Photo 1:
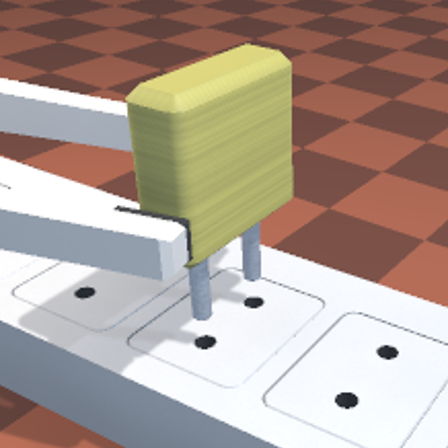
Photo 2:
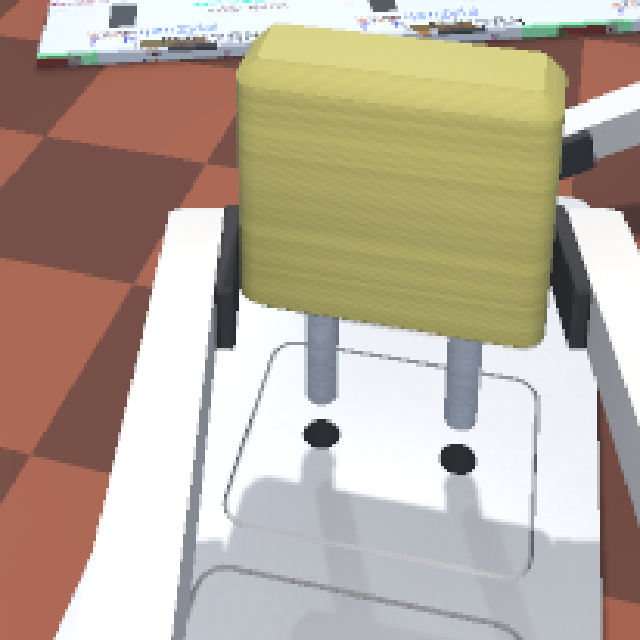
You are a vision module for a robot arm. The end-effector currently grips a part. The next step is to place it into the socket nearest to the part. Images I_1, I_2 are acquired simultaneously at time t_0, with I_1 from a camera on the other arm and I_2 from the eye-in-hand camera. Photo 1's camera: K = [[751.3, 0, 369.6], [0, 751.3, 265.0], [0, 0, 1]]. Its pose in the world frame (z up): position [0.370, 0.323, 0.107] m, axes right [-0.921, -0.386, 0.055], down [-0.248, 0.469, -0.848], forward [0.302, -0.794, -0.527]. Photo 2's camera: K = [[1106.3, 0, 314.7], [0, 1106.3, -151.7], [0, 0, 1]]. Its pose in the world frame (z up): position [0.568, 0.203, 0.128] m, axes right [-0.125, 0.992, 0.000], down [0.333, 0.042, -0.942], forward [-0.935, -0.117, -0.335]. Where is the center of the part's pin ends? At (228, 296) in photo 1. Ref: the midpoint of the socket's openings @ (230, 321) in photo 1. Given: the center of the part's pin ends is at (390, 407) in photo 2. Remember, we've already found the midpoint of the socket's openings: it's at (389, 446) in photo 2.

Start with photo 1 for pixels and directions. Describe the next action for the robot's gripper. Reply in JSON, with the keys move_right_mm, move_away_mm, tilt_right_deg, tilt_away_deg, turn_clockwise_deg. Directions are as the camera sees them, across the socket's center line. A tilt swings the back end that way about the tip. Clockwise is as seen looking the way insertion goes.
{"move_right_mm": 0.2, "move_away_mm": -0.1, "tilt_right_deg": 0, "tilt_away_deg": 0, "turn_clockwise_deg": 0}
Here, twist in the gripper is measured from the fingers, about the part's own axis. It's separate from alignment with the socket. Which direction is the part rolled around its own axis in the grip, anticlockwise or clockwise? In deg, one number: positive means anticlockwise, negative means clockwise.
-12
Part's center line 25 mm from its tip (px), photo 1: (222, 200)
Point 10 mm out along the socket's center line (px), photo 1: (228, 286)
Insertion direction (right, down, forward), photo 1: [-0.06, 0.85, 0.53]
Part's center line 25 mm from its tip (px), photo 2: (395, 257)
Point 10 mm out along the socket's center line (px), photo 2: (390, 390)
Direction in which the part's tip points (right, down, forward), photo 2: [0.00, 0.94, 0.34]
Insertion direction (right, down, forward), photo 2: [0.00, 0.94, 0.34]
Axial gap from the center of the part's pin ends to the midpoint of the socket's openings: 7.2 mm
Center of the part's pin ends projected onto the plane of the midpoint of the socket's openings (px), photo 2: (388, 447)
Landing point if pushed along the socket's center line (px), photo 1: (229, 321)
